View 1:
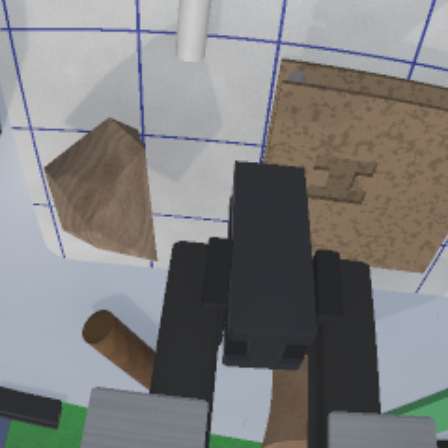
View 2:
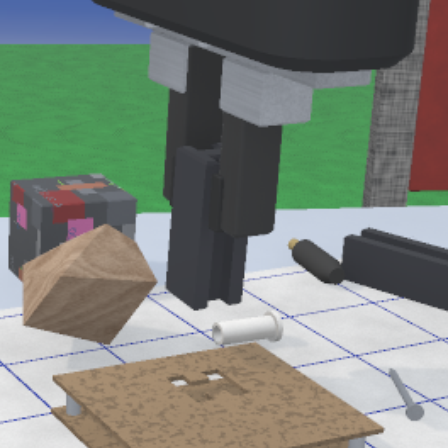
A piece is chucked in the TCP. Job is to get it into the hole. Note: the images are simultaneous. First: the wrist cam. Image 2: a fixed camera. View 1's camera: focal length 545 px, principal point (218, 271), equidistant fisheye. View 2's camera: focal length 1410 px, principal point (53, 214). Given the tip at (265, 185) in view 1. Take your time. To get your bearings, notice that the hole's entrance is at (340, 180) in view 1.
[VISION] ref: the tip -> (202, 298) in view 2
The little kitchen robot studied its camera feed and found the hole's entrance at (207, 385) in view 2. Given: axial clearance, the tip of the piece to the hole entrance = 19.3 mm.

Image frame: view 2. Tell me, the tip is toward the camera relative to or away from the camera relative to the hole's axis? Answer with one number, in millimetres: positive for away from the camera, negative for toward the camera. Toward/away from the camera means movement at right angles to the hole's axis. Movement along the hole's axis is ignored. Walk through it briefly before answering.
View 2: tip at (202, 298), hole at (207, 385)
View 1: tip at (265, 185), hole at (340, 180)
Let g be the gap along the axis, d the offset away from view 2's camera, and s the offset to the right in view 2
s ≈ -3.7 mm
In view 2 it looks 29.6 mm out along the axis: 0.91 g + 0.41 d = 29.6
In view 1 it looks -0.7 mm out along the axis: 0.71 g - 0.55 d - 0.45 s = -0.7
Solving: g = 19.3 mm, d = 29.3 mm
Answer: 29.3

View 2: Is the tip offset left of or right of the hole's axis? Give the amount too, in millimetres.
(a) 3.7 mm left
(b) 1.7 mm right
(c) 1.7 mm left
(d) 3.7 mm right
a

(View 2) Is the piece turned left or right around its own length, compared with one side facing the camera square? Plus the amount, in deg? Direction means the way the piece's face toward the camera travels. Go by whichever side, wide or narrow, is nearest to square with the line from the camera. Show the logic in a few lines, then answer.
Across its tip, its midline runs from (181, 301) to (223, 294)
Square to the camera, that would run from (178, 295) to (227, 300)
So it's rolled about 33° right
Answer: Right, 33°

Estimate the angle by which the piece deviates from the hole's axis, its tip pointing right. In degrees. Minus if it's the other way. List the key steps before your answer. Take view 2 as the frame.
Tip at (202, 298)
50 mm back along its center line: (215, 159)
If it were straight, that would be at (212, 158)
The difference has a component of 2.8 px right
At about 3.02 px/mm, that's 2.8 / 3.02 = 0.9 mm
Its tail end leans asin(0.9 / 50) = 1° that way, so its tip points left
Answer: -1

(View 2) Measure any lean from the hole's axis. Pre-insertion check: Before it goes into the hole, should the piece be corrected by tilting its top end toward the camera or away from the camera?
Its top end should be tilted 2° away from the camera.

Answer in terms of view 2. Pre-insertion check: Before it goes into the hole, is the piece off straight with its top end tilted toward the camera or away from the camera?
Its top end is tilted 2° toward the camera.
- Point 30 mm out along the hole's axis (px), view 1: (346, 252)
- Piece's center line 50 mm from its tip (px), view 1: (267, 342)
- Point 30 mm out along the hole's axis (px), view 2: (213, 300)
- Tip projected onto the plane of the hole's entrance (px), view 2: (199, 349)
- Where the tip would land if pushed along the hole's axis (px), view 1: (266, 141)
